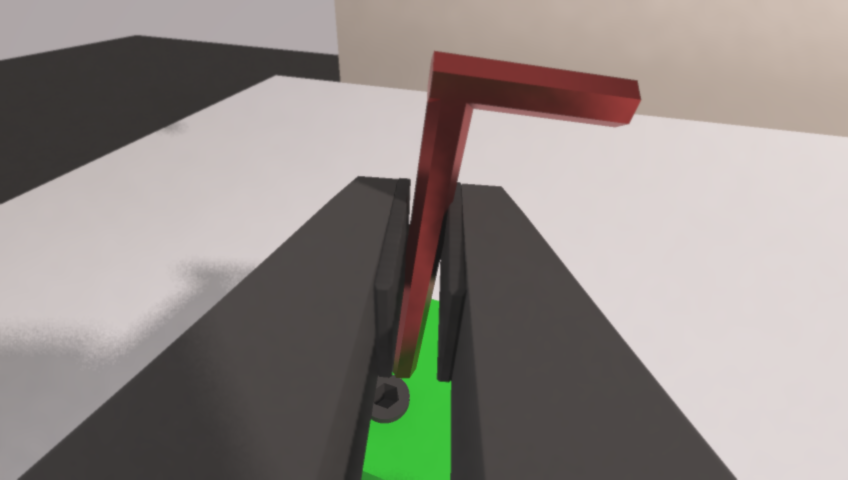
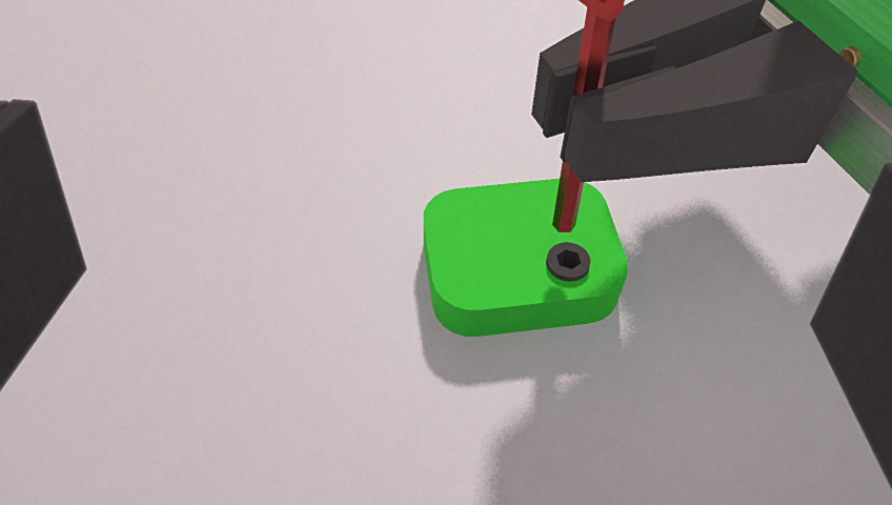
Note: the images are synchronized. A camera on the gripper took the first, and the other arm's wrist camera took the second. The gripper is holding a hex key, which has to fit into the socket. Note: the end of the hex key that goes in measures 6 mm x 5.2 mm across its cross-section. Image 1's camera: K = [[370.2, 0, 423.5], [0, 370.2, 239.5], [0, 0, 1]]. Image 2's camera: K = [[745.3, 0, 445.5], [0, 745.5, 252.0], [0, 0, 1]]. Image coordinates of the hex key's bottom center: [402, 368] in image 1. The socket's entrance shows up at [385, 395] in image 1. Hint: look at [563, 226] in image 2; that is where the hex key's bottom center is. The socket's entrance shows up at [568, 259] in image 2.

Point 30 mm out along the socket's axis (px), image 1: [384, 310]
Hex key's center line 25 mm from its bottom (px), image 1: [416, 294]
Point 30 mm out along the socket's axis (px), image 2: [587, 183]
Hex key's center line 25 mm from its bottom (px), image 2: [576, 151]
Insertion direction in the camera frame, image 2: [-0.01, 0.60, 0.80]
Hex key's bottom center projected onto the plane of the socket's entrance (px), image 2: [558, 249]
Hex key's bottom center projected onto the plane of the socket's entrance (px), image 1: [402, 392]

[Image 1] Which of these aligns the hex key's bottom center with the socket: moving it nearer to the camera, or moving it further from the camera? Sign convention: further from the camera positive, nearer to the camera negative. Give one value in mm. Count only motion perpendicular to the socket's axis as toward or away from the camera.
-0.6

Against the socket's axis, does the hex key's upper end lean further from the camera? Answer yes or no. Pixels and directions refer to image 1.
No

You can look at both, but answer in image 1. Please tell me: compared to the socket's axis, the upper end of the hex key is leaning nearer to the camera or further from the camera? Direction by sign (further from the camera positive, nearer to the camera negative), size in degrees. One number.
-2

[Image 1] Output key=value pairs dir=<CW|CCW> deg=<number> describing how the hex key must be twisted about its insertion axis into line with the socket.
dir=CW deg=20

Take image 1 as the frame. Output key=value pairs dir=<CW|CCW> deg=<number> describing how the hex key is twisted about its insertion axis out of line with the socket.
dir=CCW deg=20

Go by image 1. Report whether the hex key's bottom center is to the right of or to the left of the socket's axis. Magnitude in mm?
3.9 mm right

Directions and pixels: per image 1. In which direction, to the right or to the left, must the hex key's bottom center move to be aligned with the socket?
Left

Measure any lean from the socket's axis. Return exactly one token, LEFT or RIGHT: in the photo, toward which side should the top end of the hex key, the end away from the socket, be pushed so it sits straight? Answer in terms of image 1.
LEFT

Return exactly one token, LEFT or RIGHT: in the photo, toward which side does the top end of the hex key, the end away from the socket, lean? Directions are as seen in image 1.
RIGHT
